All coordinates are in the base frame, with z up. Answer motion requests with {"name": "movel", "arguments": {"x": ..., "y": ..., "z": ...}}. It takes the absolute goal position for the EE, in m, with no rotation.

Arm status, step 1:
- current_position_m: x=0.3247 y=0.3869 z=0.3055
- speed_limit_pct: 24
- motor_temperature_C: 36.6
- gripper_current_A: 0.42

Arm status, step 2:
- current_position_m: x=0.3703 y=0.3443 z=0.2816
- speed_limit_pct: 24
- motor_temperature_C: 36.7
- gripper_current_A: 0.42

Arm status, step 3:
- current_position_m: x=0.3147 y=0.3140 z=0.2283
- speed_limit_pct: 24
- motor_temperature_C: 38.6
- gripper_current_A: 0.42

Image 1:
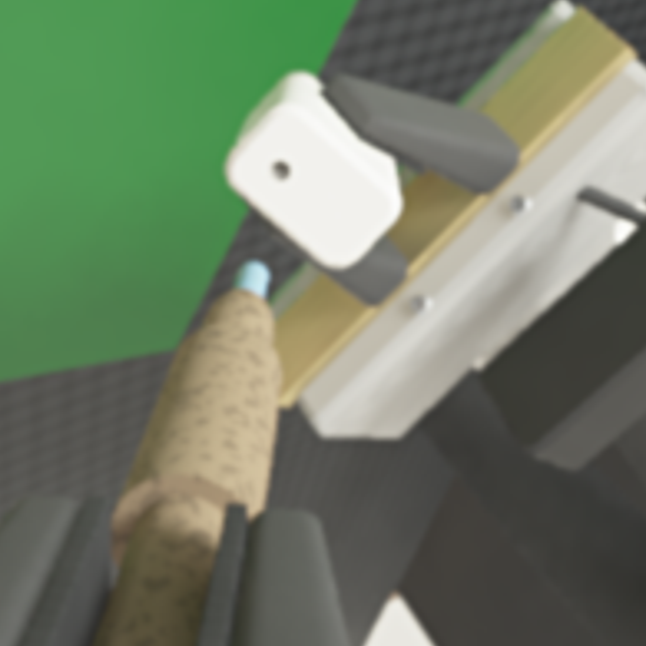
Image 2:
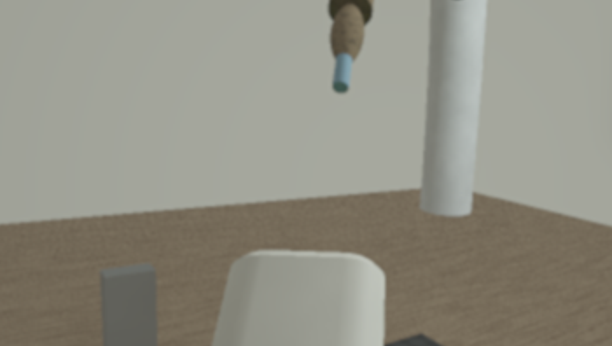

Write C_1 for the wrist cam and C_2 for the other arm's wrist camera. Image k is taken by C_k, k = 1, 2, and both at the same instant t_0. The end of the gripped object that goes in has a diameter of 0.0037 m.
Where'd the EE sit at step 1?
x=0.3247 y=0.3869 z=0.3055
